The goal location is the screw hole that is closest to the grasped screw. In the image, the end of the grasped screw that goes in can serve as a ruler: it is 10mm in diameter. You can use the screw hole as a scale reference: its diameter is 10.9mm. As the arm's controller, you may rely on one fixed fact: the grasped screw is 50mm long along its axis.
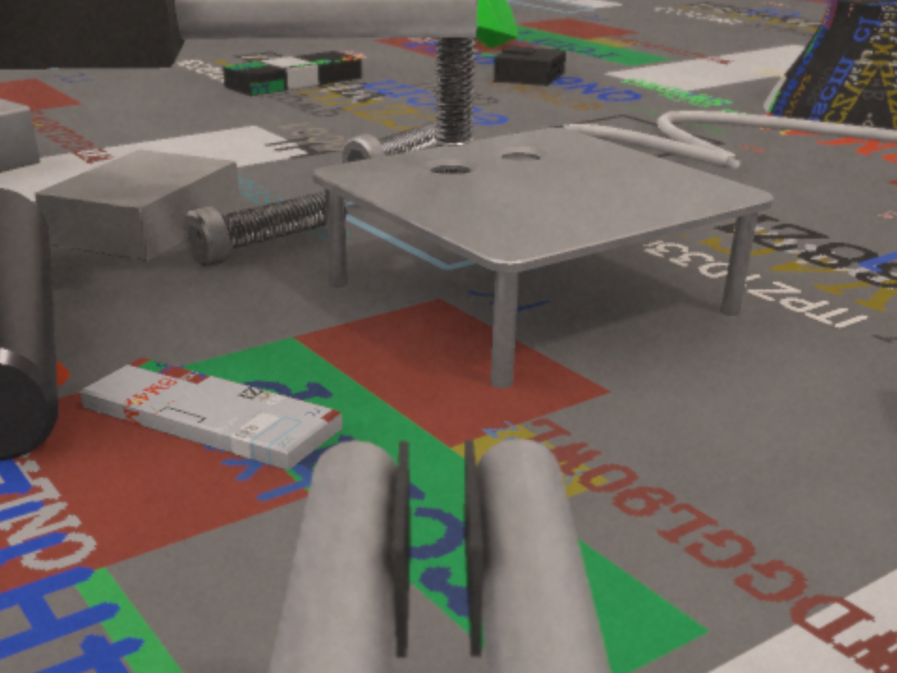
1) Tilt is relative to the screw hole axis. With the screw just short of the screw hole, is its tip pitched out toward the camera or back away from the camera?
Back away from the camera
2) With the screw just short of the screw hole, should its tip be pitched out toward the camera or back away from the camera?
Out toward the camera
